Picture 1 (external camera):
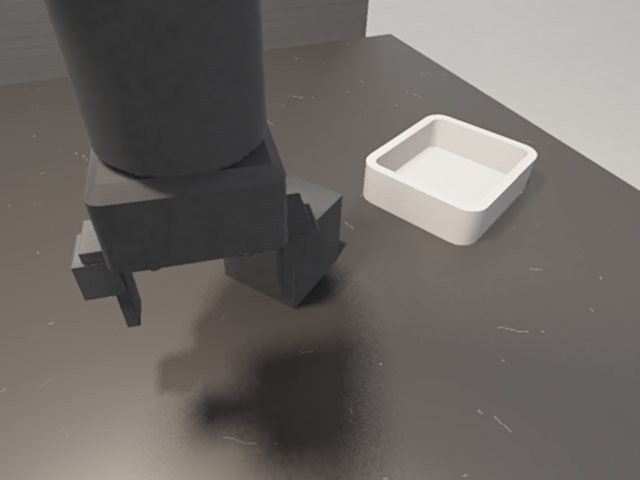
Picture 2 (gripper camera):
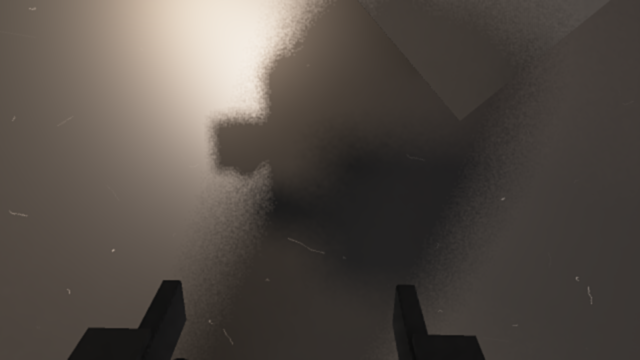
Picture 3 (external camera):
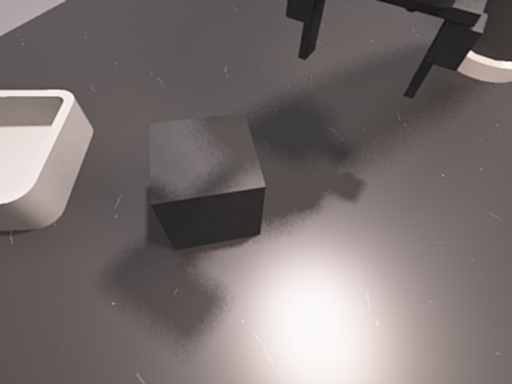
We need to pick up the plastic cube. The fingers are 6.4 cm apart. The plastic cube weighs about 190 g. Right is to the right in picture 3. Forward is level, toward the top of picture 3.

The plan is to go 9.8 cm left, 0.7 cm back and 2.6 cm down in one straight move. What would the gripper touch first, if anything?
The plastic cube
